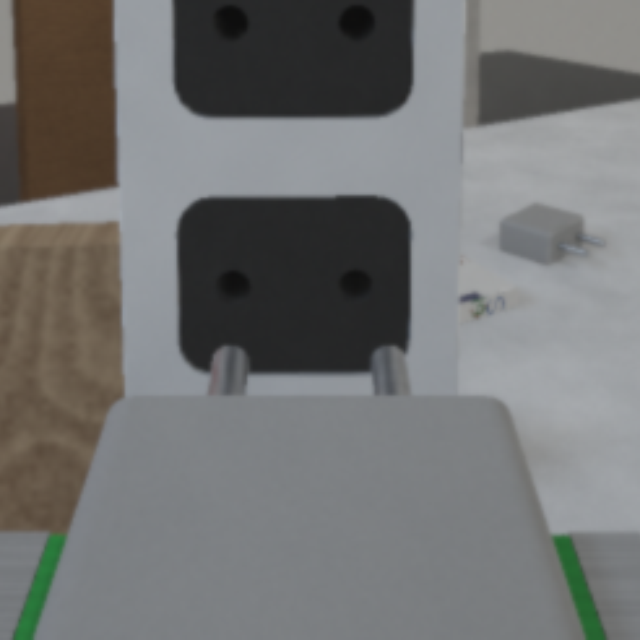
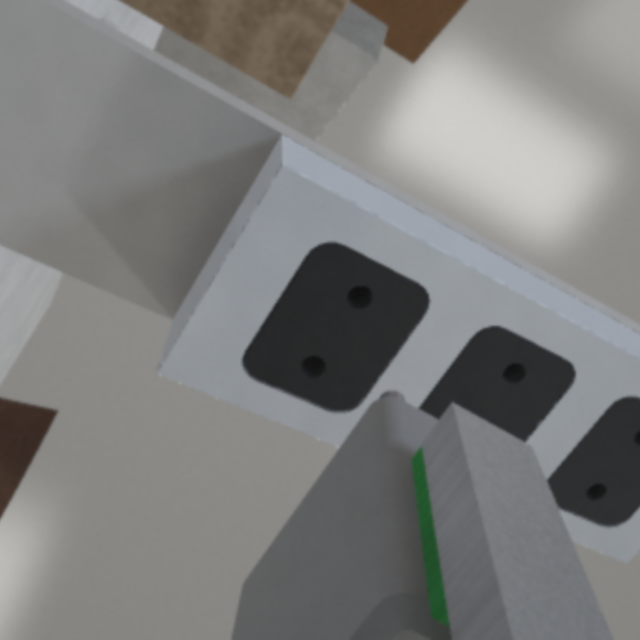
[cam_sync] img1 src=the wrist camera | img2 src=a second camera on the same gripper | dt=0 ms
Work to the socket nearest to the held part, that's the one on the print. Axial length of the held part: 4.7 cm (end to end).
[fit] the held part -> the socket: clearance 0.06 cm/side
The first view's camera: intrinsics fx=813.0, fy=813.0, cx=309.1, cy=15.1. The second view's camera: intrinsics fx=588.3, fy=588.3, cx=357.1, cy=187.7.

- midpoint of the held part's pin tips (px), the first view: (309, 358)
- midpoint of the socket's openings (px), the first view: (294, 287)
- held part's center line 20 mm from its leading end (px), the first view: (309, 494)
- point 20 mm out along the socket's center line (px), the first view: (293, 354)
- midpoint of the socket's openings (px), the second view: (336, 332)
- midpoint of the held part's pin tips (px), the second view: (361, 442)
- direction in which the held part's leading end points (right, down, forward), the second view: [0.00, -0.25, 0.97]
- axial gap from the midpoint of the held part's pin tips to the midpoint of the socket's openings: 27 mm
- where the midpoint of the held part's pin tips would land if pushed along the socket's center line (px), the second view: (345, 346)
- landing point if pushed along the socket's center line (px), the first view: (307, 265)

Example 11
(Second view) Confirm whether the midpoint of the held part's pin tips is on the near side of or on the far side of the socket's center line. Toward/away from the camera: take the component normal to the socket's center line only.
far side

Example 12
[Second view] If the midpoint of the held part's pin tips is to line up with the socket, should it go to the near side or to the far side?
near side

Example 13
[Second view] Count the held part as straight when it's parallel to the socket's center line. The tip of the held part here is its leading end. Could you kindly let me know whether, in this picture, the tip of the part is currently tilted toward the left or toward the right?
The tip is tilted toward the right.

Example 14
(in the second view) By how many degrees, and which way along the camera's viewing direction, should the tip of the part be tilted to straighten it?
5.9° toward the camera

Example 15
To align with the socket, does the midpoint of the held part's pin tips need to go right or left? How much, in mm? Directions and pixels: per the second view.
1 mm left

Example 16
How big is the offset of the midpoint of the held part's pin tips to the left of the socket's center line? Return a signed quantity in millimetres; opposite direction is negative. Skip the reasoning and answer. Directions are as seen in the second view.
-1
